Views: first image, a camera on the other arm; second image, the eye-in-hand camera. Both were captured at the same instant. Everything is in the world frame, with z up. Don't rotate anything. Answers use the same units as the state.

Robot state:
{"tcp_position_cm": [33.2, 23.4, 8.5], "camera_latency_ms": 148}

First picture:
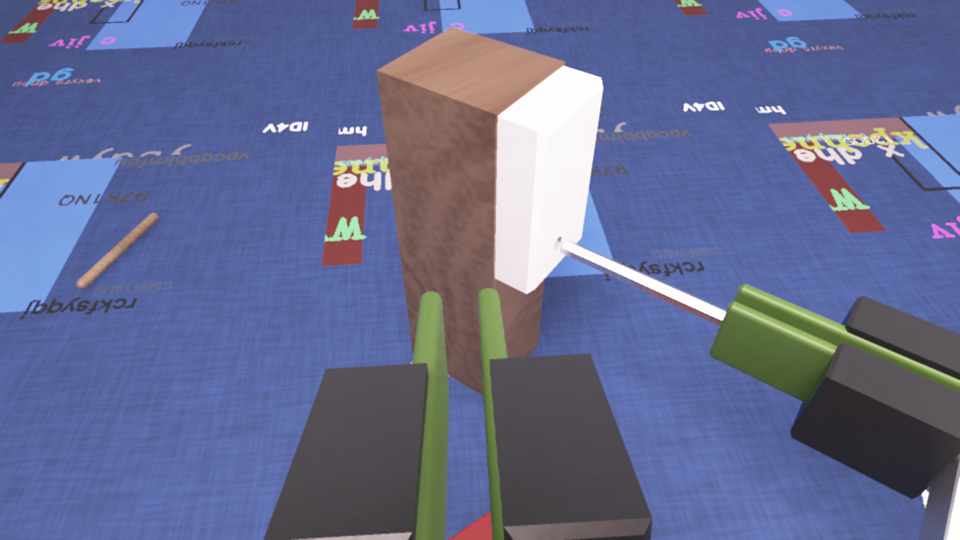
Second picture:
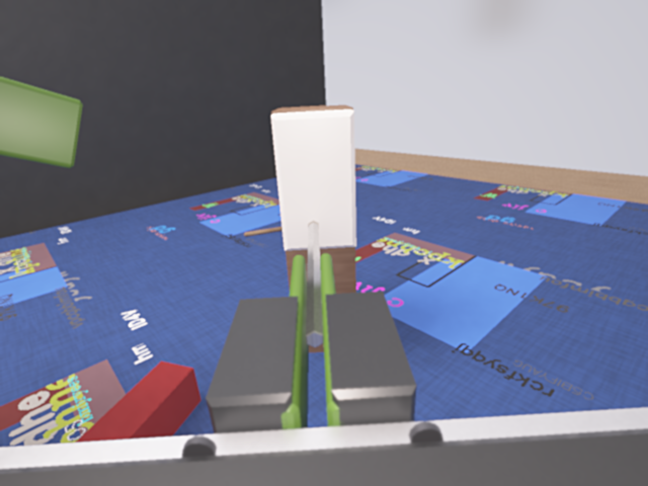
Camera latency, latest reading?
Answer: 148 ms
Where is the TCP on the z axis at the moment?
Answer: 8.5
